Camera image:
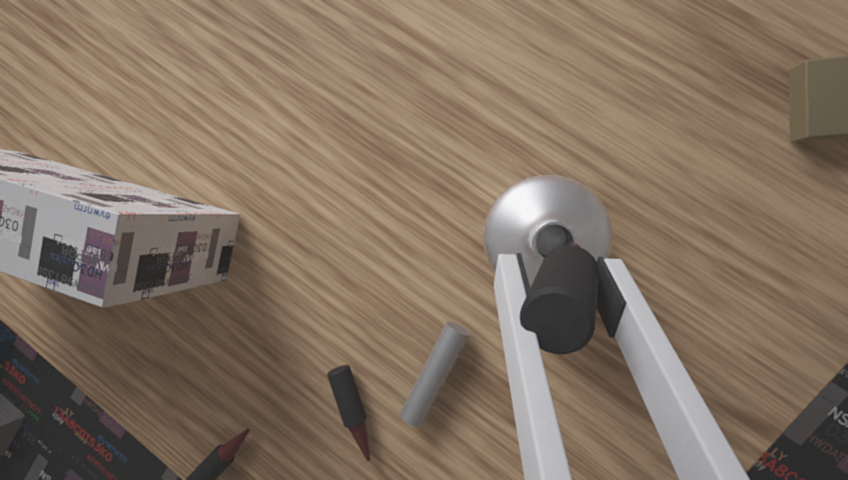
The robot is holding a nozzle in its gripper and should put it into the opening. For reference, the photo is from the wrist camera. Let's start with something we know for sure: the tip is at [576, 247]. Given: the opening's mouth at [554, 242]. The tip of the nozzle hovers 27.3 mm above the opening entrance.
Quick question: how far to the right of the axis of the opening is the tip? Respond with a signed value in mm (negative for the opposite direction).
4
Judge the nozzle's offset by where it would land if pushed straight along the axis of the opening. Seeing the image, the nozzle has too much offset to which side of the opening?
The right
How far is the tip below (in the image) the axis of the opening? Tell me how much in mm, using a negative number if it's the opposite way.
0
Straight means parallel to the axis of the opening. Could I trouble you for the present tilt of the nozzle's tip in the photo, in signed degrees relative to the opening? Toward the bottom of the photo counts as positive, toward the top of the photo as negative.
-11°
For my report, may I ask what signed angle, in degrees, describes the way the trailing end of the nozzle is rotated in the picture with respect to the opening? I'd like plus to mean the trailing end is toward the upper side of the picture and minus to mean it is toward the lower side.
-11°
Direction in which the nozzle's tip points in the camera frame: [0.39, -0.25, 0.89]
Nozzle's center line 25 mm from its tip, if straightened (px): [589, 253]
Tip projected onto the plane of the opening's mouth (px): [565, 242]
